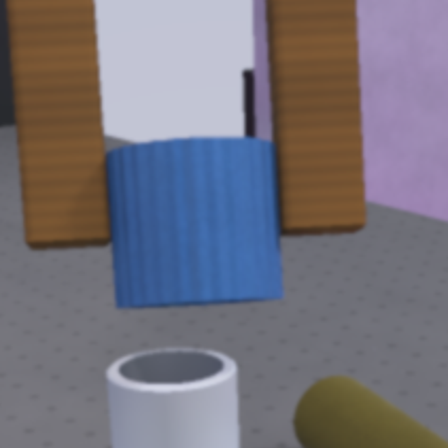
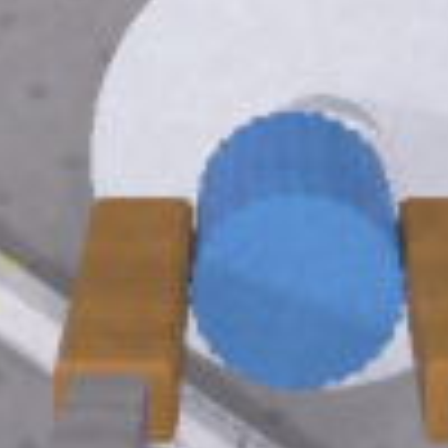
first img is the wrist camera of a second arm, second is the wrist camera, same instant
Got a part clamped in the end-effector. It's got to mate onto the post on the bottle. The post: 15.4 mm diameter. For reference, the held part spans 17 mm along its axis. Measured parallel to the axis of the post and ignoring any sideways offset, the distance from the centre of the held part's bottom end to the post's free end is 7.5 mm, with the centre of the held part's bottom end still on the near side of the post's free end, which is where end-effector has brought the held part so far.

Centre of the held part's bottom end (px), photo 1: (199, 303)
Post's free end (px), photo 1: (171, 367)
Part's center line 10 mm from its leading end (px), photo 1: (194, 216)
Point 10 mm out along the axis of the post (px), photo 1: (166, 284)
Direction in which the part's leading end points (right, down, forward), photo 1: [0.06, 0.99, 0.13]
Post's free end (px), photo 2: (327, 186)
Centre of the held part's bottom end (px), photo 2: (294, 199)
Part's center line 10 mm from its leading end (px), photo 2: (295, 251)
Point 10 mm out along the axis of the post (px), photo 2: (332, 205)
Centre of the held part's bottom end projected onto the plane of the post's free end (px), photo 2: (292, 186)
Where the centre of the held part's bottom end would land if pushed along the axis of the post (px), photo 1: (202, 365)

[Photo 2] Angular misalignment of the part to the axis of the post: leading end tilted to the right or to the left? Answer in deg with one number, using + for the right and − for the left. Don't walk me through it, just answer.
0

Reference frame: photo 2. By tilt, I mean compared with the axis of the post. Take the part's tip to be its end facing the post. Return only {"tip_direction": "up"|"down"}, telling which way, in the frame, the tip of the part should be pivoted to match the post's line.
{"tip_direction": "down"}

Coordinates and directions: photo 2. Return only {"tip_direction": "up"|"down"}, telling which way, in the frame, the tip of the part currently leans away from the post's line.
{"tip_direction": "up"}
